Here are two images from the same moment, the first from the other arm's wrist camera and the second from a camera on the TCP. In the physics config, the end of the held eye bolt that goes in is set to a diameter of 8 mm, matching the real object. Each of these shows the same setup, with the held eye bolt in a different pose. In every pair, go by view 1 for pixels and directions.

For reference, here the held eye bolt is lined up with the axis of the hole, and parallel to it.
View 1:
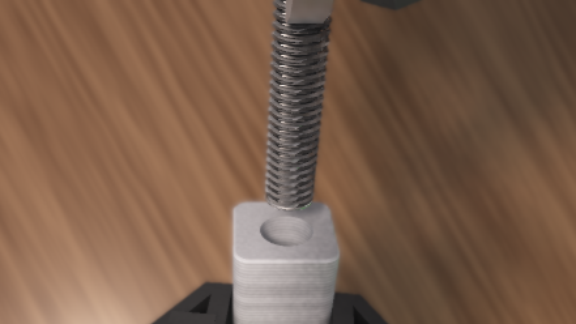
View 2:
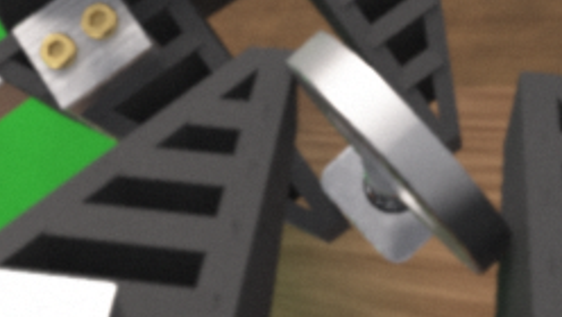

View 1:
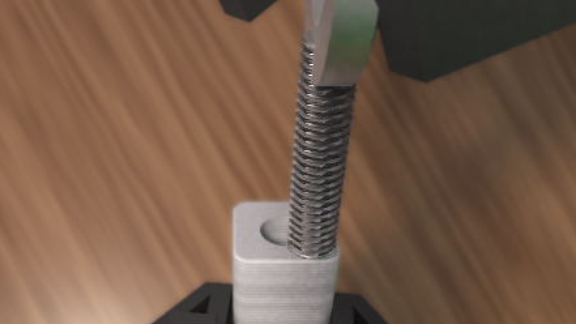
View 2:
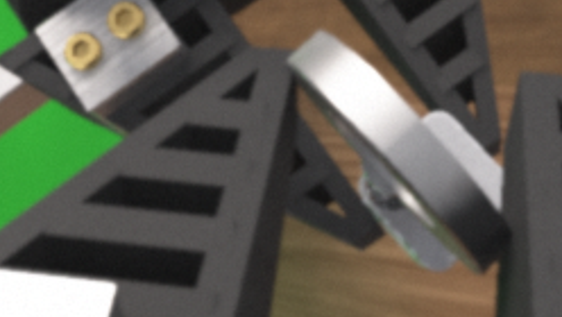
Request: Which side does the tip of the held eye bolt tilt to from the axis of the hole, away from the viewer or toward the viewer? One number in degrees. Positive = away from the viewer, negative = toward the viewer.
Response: 0

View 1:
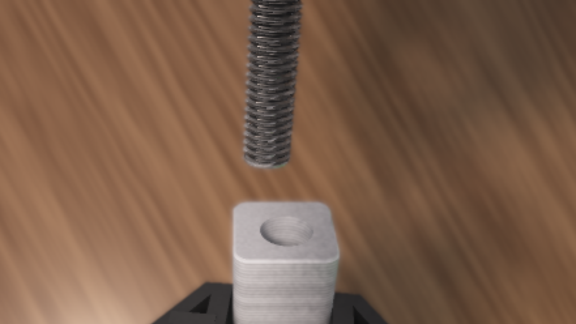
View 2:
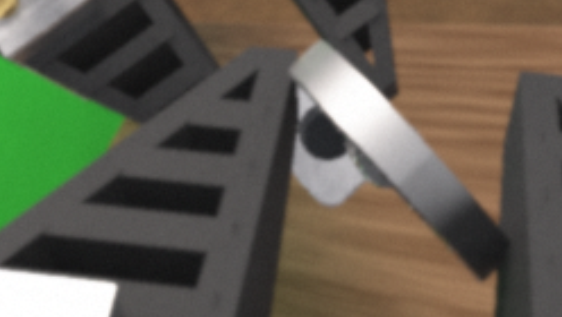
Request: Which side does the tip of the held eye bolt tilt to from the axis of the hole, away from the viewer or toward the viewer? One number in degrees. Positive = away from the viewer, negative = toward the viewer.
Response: -5
